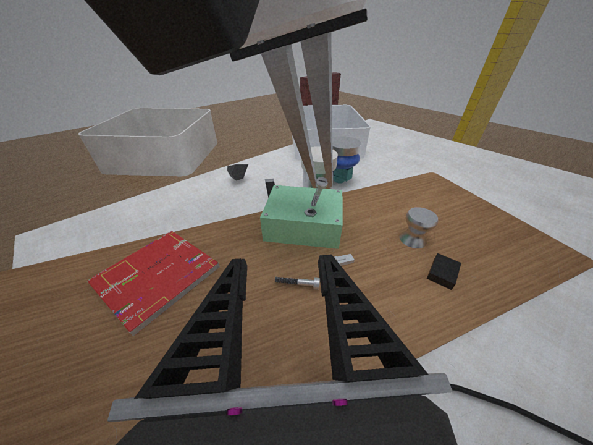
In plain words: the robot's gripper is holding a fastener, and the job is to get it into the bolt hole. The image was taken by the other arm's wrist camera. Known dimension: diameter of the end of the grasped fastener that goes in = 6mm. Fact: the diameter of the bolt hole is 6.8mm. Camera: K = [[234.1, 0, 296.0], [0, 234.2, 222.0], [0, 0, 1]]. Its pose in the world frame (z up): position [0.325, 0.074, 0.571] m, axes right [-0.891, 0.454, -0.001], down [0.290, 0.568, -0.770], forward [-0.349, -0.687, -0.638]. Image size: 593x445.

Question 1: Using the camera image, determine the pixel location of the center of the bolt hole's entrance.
(310, 211)
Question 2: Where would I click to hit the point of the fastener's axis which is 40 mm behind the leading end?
(321, 182)
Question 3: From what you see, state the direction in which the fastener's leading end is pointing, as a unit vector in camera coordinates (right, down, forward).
[-0.14, 0.46, 0.88]
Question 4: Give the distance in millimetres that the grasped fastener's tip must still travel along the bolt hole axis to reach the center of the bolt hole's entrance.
2.1 mm
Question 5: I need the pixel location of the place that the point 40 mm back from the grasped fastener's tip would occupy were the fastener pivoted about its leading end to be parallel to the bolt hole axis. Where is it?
(315, 172)
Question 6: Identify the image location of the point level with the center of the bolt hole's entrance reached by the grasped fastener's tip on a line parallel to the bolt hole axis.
(313, 206)
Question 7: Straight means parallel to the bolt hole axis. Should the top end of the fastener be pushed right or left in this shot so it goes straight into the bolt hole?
Left.
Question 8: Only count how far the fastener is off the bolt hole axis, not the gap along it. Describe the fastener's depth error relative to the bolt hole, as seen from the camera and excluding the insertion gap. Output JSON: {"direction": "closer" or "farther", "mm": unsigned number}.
{"direction": "farther", "mm": 10.7}
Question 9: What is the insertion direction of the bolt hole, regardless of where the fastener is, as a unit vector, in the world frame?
[0.00, 0.00, -1.00]
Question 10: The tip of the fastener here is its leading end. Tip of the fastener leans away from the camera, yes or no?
Yes
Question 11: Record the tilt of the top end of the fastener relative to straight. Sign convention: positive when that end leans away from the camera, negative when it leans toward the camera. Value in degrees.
-21.9°
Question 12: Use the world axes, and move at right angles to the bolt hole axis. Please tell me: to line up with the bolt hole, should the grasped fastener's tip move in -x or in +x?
+x
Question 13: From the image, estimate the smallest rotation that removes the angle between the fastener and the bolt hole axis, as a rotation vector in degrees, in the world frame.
[24, -2, 0]
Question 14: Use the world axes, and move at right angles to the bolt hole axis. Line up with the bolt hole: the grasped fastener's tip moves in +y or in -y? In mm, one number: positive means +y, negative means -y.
7.7
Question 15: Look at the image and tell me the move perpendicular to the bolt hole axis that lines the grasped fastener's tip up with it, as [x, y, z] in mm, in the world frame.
[7.8, 7.7, 0.0]
